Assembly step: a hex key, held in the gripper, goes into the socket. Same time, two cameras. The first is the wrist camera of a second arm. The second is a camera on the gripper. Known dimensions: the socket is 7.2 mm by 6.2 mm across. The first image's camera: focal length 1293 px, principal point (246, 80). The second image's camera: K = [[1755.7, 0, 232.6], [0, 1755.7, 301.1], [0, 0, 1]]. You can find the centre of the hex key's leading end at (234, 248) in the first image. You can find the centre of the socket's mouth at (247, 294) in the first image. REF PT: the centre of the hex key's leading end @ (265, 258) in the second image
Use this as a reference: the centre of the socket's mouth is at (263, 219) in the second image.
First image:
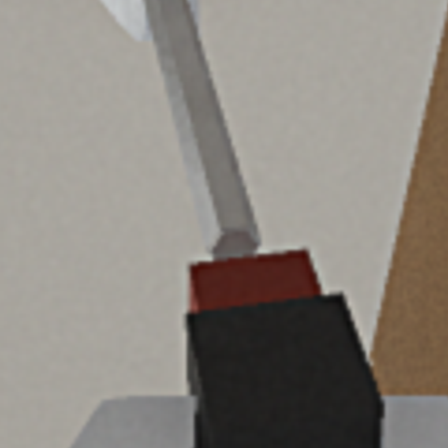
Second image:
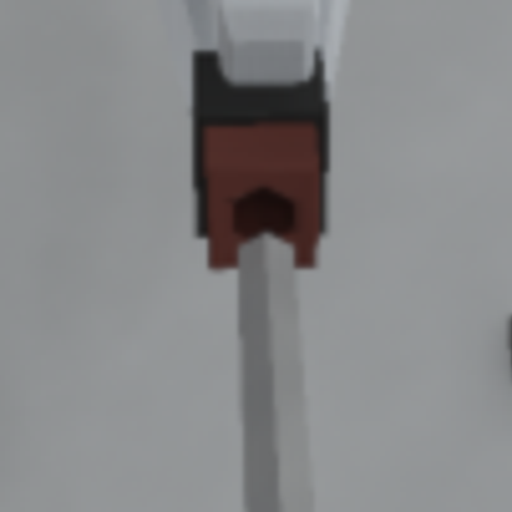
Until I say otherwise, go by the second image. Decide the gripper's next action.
It's lined up and straight, so guide it straight in.
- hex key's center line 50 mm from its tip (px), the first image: (171, 19)
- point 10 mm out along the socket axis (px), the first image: (230, 233)
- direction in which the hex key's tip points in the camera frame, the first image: [0.19, 0.54, -0.82]
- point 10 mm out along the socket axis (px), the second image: (266, 273)
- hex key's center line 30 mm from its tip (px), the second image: (275, 450)
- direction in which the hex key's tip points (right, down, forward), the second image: [-0.01, -0.56, 0.83]
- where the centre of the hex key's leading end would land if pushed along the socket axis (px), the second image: (263, 219)
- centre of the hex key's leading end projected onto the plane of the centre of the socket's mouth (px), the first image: (247, 294)
